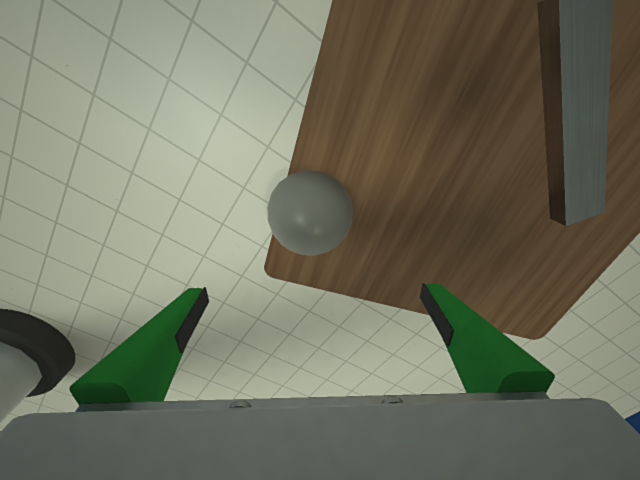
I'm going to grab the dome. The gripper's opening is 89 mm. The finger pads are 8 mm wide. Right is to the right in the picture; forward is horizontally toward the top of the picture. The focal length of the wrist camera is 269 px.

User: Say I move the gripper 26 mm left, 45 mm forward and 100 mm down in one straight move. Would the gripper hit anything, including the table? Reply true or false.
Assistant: true

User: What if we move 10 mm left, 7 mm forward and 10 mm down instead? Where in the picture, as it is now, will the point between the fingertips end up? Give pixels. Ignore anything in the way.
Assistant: (291, 265)

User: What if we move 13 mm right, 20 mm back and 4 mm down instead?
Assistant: (342, 320)

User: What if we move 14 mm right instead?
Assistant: (347, 291)

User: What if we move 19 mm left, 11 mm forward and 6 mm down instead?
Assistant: (269, 261)
